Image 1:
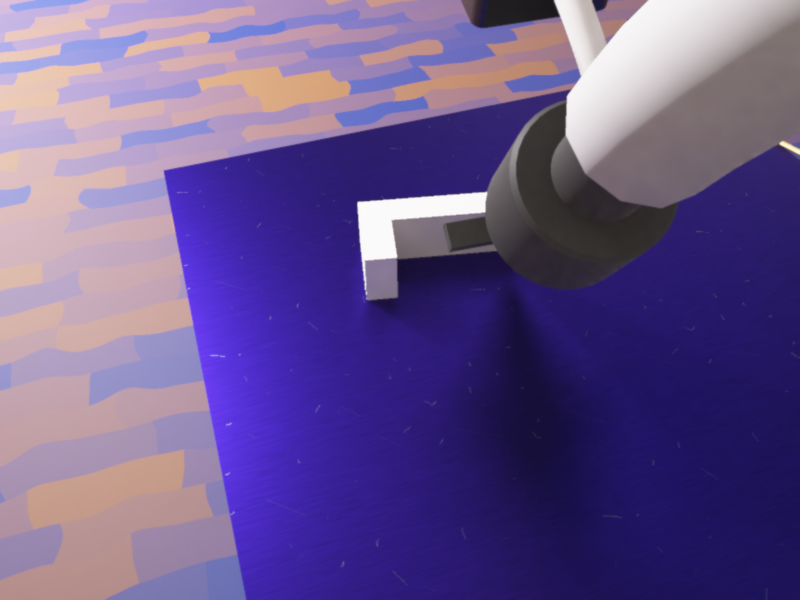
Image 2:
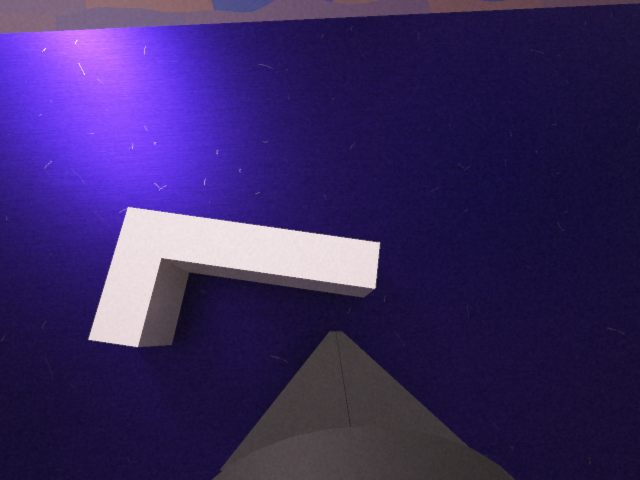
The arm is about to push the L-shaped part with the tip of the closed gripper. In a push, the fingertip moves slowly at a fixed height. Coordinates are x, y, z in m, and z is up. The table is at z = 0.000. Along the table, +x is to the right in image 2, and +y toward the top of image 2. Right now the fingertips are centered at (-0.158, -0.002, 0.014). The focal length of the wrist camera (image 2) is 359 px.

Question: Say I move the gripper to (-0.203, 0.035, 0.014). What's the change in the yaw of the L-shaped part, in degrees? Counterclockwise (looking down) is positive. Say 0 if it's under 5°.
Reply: 13
